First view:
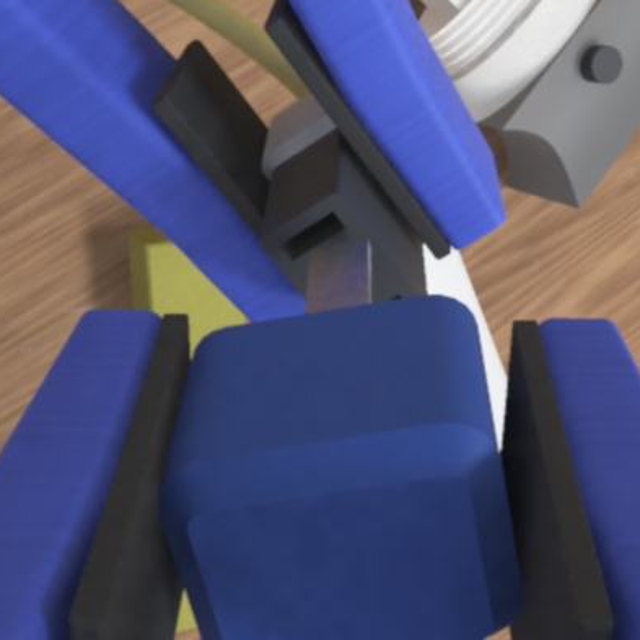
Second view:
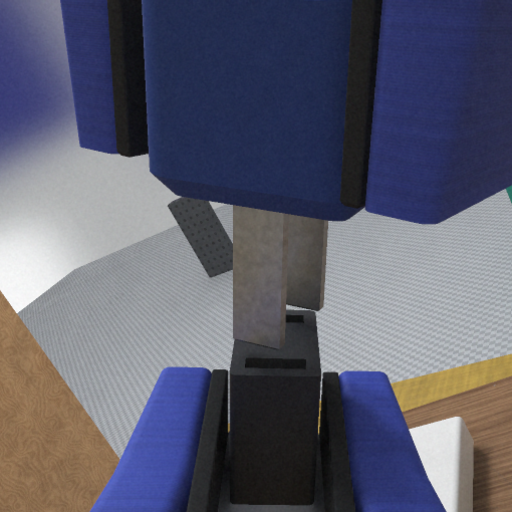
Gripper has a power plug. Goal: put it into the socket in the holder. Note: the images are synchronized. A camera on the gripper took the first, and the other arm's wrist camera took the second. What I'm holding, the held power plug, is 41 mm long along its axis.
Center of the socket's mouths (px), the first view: (346, 278)
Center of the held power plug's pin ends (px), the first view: (351, 297)
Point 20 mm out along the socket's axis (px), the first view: (342, 384)
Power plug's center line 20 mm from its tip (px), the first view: (349, 408)
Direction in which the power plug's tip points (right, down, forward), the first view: [-0.03, -0.42, 0.91]
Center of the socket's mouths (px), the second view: (276, 339)
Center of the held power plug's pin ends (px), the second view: (280, 324)
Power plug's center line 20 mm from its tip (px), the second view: (285, 171)
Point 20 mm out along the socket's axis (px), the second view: (280, 186)
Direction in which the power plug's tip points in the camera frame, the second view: [-0.05, 0.92, 0.38]
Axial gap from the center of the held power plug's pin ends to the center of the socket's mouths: 1.4 mm
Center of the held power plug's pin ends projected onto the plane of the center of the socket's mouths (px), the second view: (280, 333)
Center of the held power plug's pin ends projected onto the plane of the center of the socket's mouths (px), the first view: (351, 291)
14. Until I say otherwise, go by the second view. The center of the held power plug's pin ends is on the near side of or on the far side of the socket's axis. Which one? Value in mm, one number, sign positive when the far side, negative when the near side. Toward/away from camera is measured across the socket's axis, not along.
1.8
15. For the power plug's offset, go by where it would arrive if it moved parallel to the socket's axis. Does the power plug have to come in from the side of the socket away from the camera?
Yes
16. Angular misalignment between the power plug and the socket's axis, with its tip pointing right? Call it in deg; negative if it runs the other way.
0.0
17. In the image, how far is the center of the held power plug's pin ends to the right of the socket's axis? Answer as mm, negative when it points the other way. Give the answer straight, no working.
0.5
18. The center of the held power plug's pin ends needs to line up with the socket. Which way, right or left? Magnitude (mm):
Left, 0.5 mm
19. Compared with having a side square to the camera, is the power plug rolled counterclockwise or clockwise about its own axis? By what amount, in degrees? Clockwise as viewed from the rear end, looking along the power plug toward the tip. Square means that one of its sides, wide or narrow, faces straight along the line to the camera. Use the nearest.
Clockwise, 24.3 degrees
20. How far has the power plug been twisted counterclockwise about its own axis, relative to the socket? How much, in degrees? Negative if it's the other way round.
-24.6
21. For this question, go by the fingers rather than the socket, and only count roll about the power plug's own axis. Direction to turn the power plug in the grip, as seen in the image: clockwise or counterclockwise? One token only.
clockwise
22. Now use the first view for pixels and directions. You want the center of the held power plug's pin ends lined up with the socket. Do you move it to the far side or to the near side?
Near side
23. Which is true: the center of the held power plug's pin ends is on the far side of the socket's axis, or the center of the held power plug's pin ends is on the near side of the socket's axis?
Far side
